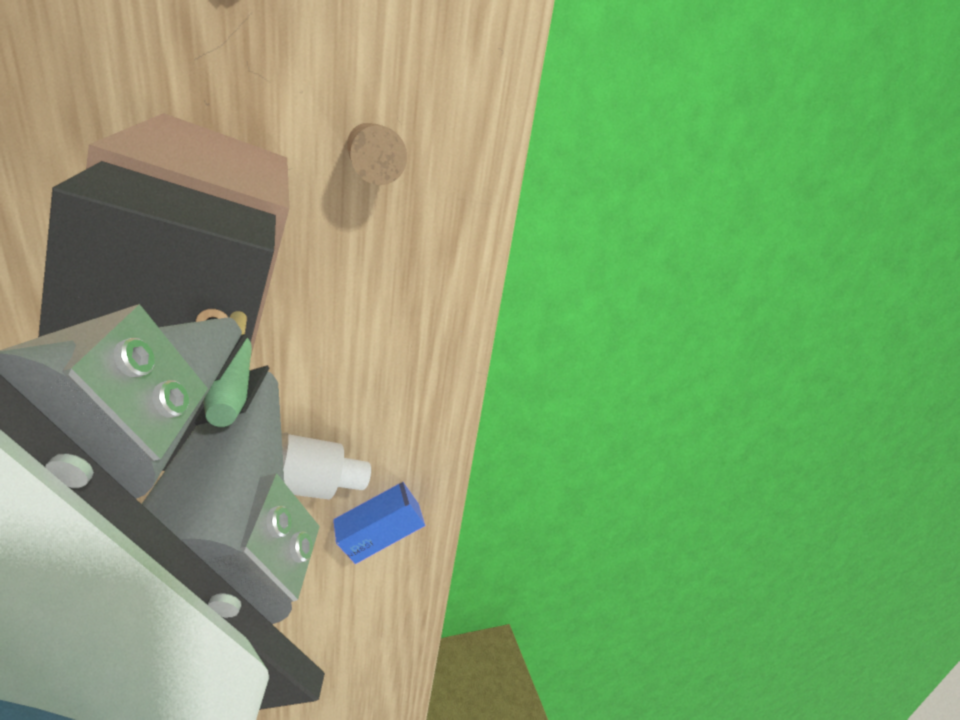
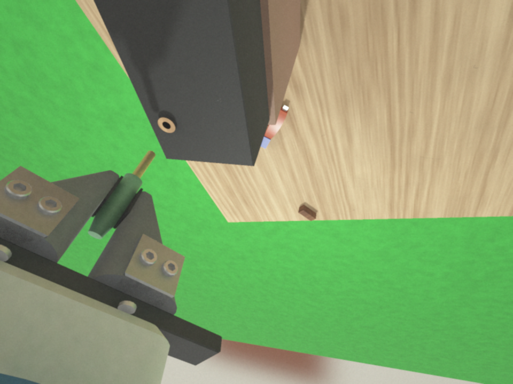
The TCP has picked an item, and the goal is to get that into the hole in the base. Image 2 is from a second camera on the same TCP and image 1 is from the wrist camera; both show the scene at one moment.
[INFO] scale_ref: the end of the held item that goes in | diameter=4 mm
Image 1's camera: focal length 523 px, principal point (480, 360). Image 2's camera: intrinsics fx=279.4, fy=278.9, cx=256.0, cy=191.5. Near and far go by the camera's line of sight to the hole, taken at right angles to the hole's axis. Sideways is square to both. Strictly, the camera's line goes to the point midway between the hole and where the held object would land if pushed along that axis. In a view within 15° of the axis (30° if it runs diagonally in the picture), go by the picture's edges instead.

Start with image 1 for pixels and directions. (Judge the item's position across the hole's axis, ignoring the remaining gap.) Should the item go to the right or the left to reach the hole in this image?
The left
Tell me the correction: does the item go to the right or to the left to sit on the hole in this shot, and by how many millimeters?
To the left, 5.8 millimeters
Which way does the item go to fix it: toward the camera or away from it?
Away from the camera, 8.4 mm.
